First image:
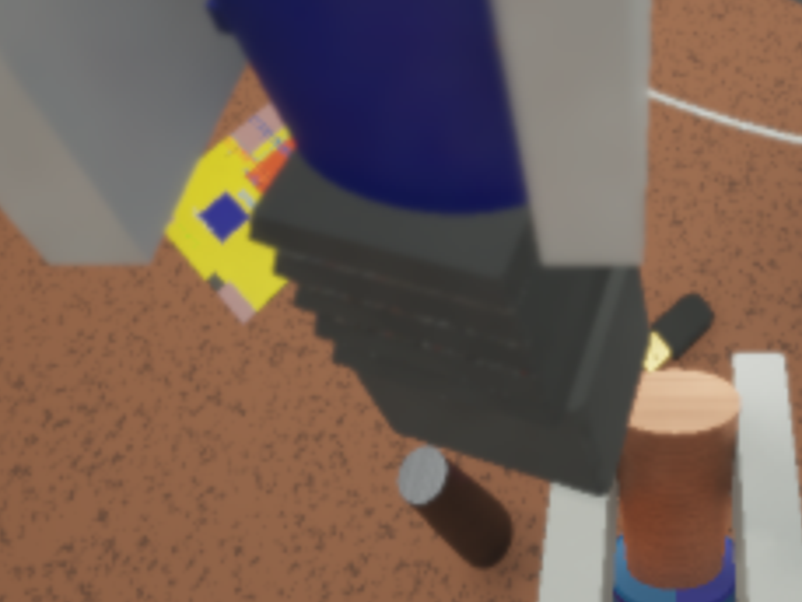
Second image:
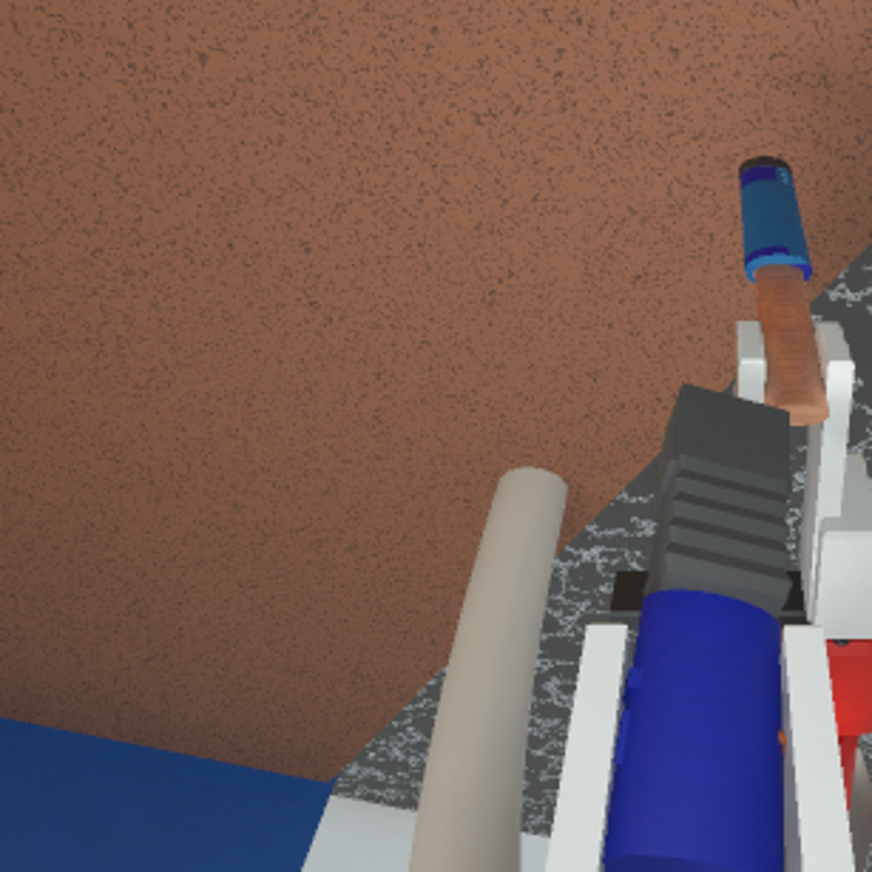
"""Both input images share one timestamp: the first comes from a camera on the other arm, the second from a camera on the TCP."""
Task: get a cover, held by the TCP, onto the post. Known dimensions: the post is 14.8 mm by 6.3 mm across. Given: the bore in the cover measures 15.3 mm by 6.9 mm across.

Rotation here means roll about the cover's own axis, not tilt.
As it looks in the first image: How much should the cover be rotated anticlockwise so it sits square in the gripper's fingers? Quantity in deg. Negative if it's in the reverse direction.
15.4
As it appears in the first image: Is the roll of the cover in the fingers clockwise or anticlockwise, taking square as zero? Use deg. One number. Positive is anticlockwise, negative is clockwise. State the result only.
-15.4
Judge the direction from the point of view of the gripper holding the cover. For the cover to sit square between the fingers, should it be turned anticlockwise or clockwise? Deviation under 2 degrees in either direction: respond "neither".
anticlockwise
